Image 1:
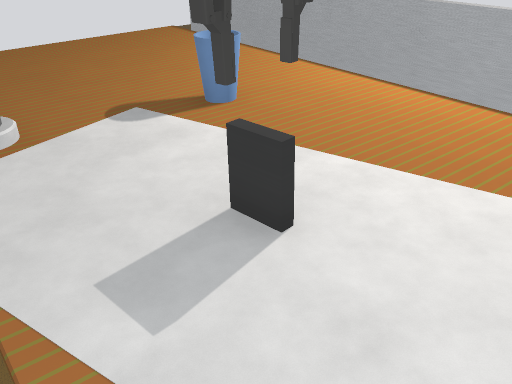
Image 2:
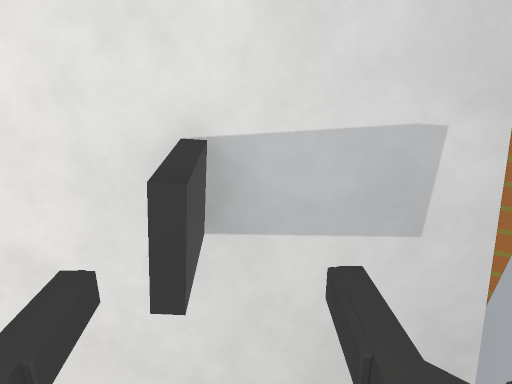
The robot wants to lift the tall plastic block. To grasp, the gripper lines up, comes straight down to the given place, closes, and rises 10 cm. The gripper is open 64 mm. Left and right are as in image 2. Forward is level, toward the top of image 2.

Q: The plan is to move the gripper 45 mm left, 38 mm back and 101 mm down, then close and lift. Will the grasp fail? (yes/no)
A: no

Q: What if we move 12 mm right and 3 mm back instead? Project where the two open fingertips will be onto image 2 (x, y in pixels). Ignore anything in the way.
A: (142, 293) and (366, 289)

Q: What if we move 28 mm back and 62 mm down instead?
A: (156, 260) and (295, 258)

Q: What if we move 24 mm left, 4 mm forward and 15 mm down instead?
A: (36, 249) and (241, 247)
